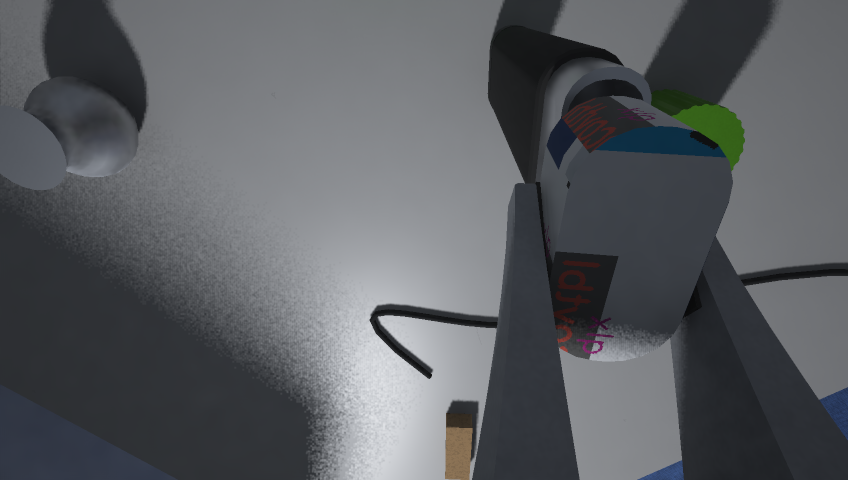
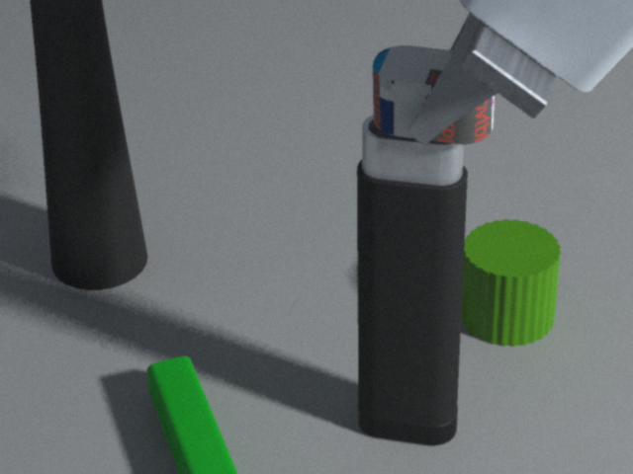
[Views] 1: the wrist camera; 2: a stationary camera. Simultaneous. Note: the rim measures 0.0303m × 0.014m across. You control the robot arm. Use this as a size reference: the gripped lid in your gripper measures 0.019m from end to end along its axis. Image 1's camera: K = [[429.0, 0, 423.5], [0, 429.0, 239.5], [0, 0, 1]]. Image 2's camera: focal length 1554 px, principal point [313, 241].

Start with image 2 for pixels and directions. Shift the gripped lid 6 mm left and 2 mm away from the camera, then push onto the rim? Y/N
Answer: No. Swing the gripped lid's tail end 3.1° away from the camera, pivoting on its leading end. Twist it 2.9° counterclockwise, as seen from its tail end. Then make that move, and push it straight on.
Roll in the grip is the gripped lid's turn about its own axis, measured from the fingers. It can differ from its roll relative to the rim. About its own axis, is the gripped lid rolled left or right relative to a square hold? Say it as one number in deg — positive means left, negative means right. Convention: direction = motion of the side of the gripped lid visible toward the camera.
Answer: 0.0
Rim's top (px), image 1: [596, 161]
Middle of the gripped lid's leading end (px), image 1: [592, 202]
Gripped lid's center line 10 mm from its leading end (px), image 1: [608, 228]
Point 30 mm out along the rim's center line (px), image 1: [679, 248]
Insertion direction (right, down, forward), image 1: [0.05, -0.48, 0.88]
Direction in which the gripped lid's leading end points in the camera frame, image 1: [0.11, -0.47, 0.88]
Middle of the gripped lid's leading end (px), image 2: [433, 122]
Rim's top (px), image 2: [412, 129]
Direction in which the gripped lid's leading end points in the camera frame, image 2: [0.04, 0.77, 0.64]
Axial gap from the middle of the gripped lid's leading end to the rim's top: 3 mm
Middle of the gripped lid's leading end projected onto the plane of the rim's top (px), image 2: [432, 132]
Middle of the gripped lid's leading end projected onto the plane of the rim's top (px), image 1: [587, 194]
